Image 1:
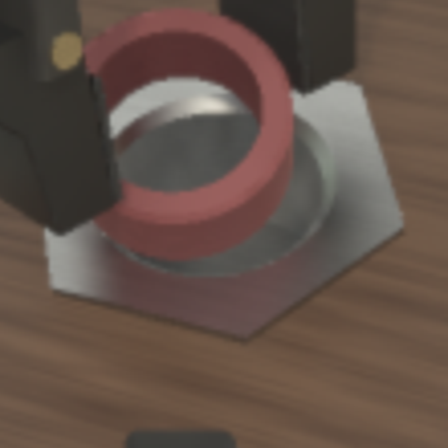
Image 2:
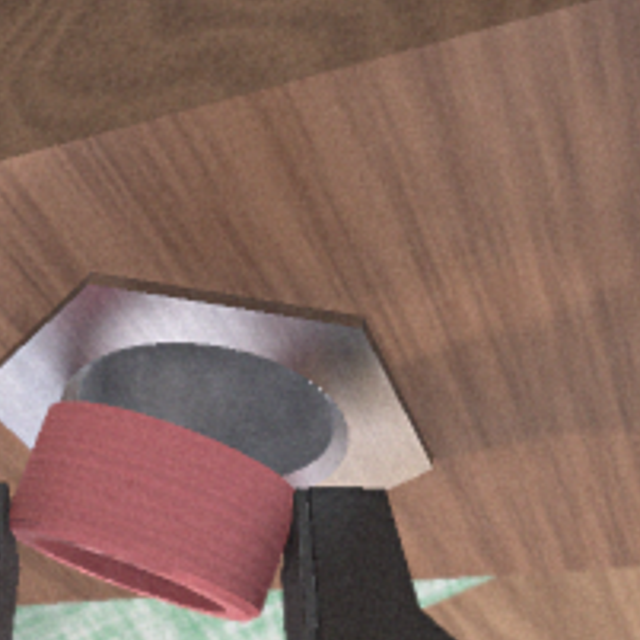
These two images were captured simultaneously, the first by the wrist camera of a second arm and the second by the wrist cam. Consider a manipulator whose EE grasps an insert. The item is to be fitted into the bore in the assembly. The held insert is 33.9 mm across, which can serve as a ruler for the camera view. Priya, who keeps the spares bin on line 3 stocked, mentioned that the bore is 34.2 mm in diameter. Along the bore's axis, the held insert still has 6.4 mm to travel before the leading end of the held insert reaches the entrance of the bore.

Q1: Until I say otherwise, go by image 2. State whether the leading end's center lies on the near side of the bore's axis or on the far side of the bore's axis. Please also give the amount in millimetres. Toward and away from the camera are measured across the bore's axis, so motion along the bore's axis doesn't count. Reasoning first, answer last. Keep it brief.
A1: Image 2: leading end at (173, 458), bore at (203, 430)
Image 1: leading end at (180, 154), bore at (212, 180)
Let g be the gap along the axis, d the offset away from image 2's camera, and s the offset to the right in image 2
s ≈ -3.3 mm
In image 2 it looks 4.0 mm out along the axis: 0.85 g + 0.52 d + 0.01 s = 4.0
In image 1 it looks 4.6 mm out along the axis: 0.68 g - 0.61 d + 0.41 s = 4.6
Solving: g = 6.4 mm, d = -2.7 mm
Answer: Near side, 2.7 mm
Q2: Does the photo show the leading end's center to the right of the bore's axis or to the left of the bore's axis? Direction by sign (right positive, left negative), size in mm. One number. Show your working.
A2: Leading end at (173, 458), bore at (203, 430)
Gap along the axis ≈ 6.4 mm
Pushed straight in, it lands at (180, 416)
Its miss has a component of 25.1 px left
Scale that way ≈ 7.67 px/mm
Offset = 25.1 / 7.67 = 3.3 mm
Answer: -3.3
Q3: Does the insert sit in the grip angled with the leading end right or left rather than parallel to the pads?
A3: Right
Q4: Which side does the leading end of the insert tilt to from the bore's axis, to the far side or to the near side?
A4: Near side
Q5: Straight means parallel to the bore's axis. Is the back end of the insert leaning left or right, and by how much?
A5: Left, 11°
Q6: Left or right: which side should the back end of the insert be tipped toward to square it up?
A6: Right
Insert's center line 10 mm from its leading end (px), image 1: (176, 127)
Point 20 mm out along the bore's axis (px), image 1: (199, 87)
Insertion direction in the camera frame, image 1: [0.18, 0.54, 0.82]
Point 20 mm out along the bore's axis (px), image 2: (181, 568)
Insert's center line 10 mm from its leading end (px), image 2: (146, 531)
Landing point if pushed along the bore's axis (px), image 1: (185, 182)
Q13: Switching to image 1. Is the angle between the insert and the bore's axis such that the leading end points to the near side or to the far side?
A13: Far side
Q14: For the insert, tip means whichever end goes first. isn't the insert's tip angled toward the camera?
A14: no
